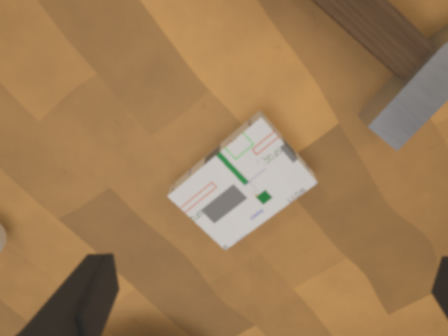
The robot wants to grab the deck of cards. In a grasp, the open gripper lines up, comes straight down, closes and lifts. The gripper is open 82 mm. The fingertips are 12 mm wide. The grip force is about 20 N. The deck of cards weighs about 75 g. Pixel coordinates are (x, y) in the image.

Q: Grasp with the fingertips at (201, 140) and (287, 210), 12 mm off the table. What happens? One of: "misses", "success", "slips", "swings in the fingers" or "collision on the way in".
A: success
